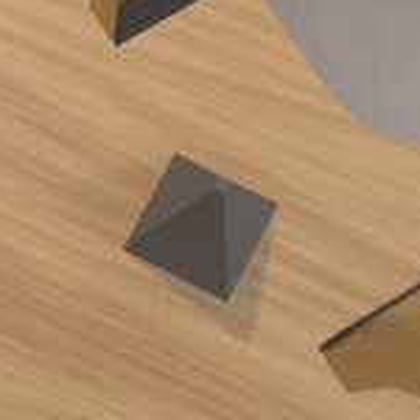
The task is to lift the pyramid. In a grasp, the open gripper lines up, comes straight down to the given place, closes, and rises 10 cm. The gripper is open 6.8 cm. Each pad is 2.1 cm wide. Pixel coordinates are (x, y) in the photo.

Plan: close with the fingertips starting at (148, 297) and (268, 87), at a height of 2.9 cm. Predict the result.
It's held firmly, and lifts cleanly.
